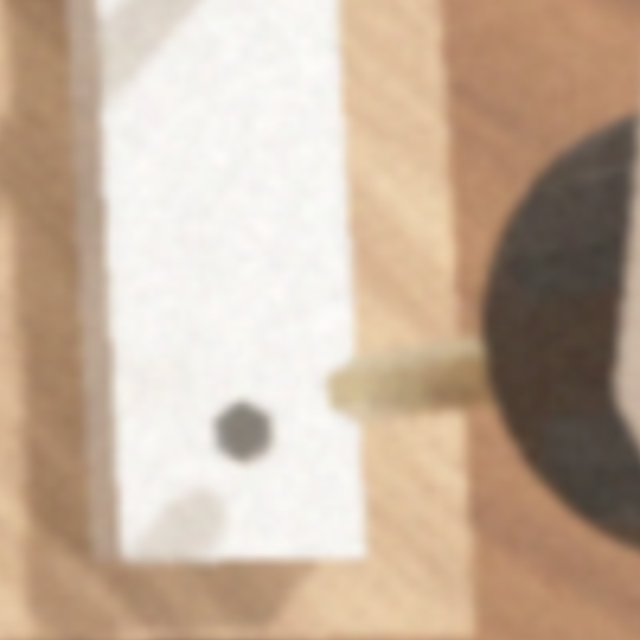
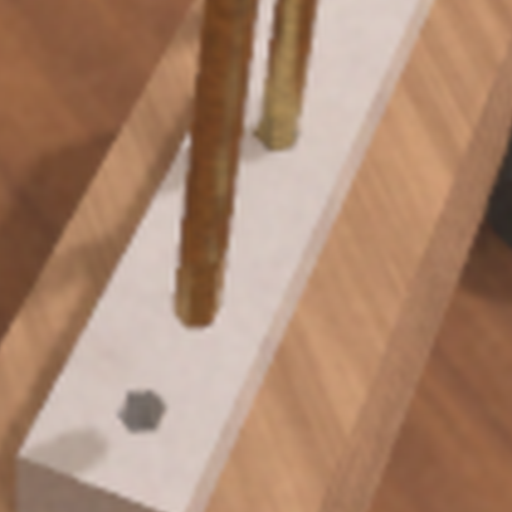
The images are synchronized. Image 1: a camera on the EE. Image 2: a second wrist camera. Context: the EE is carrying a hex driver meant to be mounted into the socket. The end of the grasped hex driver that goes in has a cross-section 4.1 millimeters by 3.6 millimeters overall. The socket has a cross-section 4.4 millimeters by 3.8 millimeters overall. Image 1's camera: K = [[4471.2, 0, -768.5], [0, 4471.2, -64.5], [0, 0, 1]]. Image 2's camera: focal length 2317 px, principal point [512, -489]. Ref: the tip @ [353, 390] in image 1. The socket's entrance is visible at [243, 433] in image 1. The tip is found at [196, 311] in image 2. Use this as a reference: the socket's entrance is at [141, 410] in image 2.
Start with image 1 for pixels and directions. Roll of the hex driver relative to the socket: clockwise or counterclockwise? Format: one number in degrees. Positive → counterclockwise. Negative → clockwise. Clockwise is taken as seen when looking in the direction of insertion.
0
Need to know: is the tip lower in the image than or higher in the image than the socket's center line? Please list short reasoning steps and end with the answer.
Tip at [353, 390], socket at [243, 433]
Gap along the axis ≈ 14.6 mm
Pushed straight in, it lands at [294, 400]
Its miss has a component of 33.6 px up in the image
Scale that way ≈ 15.76 px/mm
Offset = 33.6 / 15.76 = 2.1 mm
=> Higher
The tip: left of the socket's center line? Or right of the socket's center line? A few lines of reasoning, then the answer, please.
Tip at [353, 390], socket at [243, 433]
Gap along the axis ≈ 14.6 mm
Pushed straight in, it lands at [294, 400]
Its miss has a component of 52.0 px right
Scale that way ≈ 15.64 px/mm
Offset = 52.0 / 15.64 = 3.3 mm
=> Right
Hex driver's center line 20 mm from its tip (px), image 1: [444, 376]
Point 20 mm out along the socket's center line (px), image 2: [153, 281]
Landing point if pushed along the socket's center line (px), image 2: [185, 403]
